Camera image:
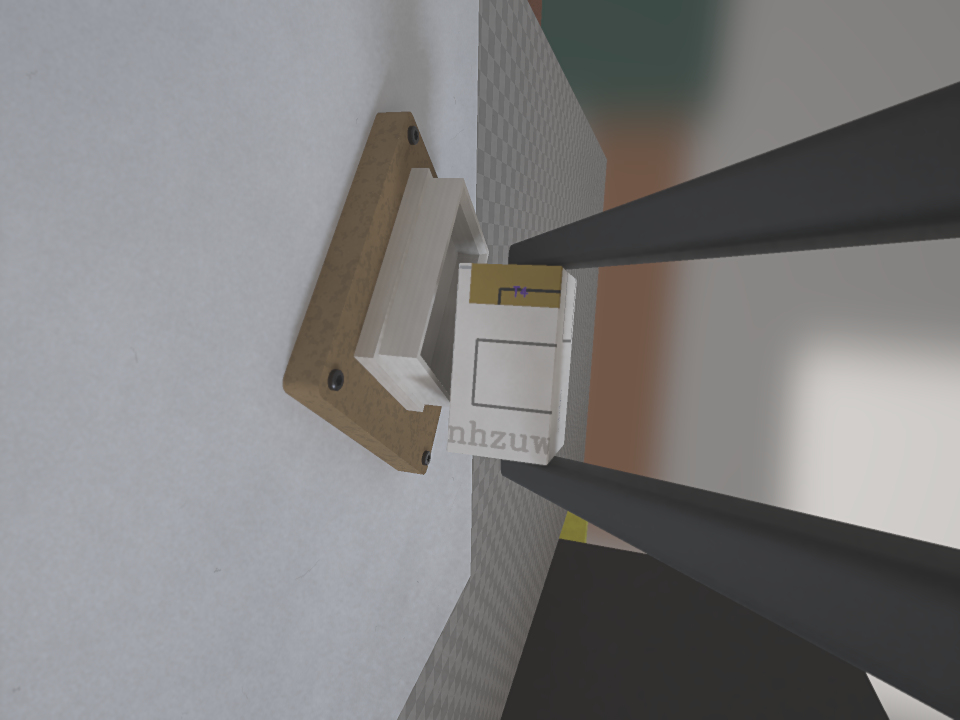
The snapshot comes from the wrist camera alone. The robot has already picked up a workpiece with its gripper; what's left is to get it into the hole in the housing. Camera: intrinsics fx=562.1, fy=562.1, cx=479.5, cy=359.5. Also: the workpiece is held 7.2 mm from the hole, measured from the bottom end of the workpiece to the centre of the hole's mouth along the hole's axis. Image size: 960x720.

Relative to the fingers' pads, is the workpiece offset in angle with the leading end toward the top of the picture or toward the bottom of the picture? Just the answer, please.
Up

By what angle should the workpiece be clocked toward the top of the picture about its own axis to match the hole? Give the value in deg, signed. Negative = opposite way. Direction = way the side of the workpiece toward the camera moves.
26

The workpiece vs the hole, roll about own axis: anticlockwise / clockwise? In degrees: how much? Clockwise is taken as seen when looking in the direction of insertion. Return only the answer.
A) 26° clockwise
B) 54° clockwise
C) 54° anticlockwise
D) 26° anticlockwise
D

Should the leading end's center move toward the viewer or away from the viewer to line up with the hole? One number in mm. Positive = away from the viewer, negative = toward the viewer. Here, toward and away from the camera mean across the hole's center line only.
8.3

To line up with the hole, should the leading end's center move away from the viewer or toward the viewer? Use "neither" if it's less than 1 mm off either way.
Away

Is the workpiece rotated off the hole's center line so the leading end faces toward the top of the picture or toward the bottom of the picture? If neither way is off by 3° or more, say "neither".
neither

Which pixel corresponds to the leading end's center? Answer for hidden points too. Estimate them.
(468, 356)

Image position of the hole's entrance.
(458, 296)

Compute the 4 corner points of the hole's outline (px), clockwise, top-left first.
(464, 196), (485, 254), (453, 392), (424, 351)

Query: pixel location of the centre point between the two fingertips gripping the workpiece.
(513, 360)

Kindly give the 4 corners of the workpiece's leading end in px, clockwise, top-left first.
(458, 262), (488, 275), (477, 434), (446, 451)

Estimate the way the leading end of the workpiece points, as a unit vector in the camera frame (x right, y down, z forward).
[-0.96, -0.08, 0.28]

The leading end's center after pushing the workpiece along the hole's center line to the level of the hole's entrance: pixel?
(445, 354)
